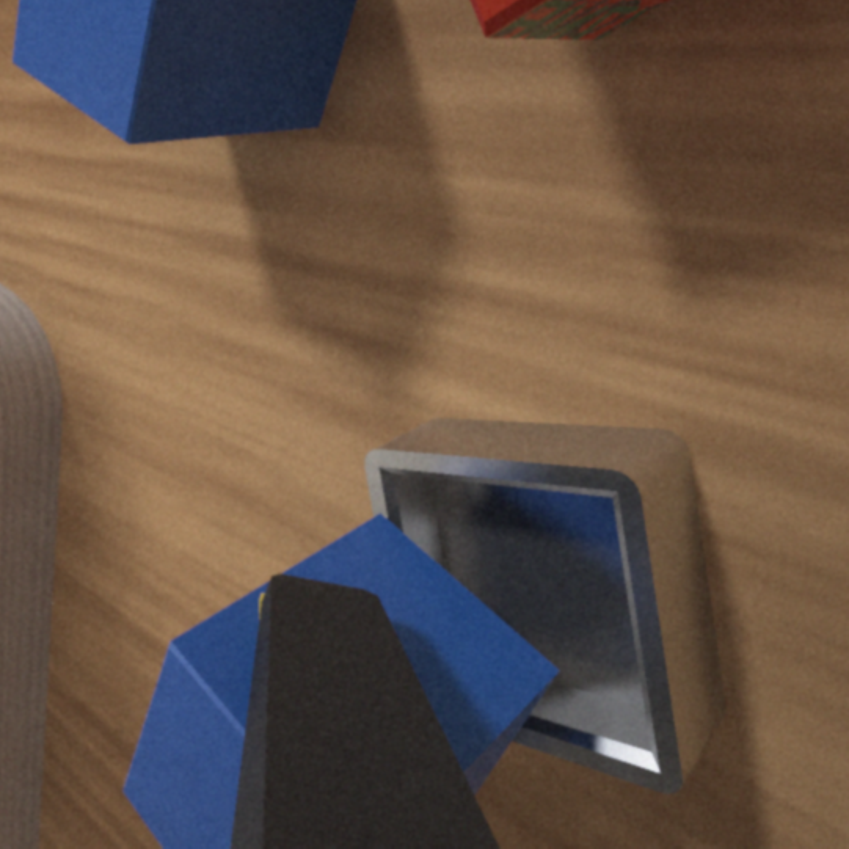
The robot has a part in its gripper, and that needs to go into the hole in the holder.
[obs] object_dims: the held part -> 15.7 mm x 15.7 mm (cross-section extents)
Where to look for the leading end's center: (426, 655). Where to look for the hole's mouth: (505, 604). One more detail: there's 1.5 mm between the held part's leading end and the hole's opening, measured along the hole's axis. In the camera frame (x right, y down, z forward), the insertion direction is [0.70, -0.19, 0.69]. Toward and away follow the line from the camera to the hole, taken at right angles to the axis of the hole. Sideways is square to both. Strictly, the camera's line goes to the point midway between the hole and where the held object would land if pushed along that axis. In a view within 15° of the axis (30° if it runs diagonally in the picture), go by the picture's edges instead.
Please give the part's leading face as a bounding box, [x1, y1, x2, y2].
[322, 511, 561, 800]
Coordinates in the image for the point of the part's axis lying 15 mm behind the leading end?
(291, 769)
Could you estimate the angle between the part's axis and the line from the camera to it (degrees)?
48°
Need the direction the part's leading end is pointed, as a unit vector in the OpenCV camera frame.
[0.70, -0.19, 0.69]
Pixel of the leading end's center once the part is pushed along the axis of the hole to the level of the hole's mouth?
(438, 645)
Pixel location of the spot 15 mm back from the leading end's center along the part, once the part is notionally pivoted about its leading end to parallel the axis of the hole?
(292, 769)
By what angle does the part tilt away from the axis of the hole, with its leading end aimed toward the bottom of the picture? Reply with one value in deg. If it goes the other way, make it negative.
0
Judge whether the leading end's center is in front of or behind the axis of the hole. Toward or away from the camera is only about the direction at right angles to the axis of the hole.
behind
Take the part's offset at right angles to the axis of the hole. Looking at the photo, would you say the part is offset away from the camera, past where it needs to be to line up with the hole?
Yes
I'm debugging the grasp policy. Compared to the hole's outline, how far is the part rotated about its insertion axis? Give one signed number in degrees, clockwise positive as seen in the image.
35°
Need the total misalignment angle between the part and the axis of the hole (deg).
0°
